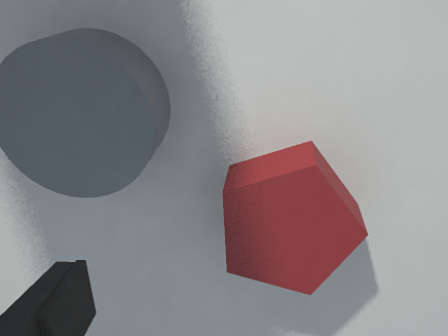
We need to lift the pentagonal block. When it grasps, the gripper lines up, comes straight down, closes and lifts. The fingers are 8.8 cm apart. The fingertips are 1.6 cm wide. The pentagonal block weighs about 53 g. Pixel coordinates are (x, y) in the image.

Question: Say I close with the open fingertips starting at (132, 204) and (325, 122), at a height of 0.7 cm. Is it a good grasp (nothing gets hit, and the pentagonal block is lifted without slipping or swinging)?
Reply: No.
